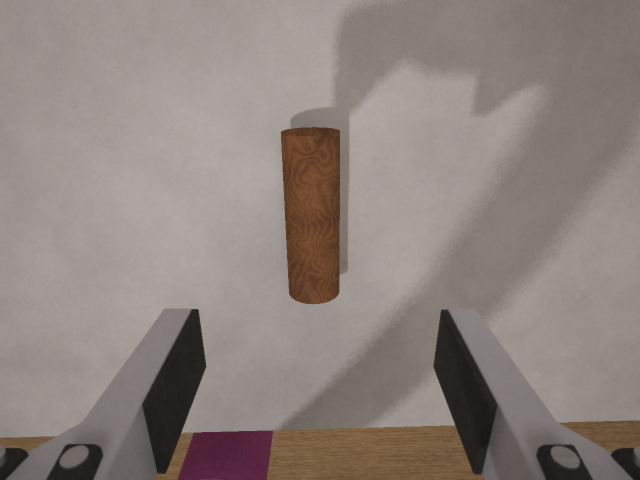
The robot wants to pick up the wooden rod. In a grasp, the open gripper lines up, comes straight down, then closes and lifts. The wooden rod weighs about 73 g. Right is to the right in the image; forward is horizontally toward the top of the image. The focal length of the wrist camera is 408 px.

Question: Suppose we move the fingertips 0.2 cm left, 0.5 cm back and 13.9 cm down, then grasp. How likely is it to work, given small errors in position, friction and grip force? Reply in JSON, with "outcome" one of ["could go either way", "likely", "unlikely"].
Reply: {"outcome": "unlikely"}

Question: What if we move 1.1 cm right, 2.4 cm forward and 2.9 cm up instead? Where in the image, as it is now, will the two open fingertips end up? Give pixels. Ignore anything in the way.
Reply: (204, 329) and (531, 330)

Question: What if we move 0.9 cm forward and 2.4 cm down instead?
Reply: (217, 275) and (421, 275)

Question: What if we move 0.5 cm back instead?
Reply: (204, 350) and (434, 350)

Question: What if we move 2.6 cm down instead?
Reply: (221, 295) and (418, 295)
